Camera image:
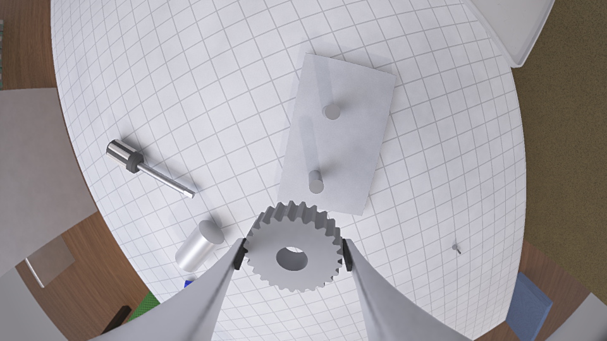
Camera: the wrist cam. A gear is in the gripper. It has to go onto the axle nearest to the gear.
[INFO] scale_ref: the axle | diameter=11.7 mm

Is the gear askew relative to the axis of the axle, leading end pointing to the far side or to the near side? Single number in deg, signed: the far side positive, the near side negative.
-4
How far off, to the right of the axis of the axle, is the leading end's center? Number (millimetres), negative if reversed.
-14
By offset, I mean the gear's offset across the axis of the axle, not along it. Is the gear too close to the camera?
No.
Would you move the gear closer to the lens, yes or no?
Yes
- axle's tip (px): (316, 186)
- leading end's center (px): (296, 241)
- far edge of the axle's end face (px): (316, 193)
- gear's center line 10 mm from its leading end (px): (293, 253)
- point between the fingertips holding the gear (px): (294, 242)
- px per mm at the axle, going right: 1.3
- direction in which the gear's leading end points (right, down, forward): [0.12, -0.32, 0.94]
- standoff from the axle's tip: 72 mm
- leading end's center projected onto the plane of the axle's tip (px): (298, 192)
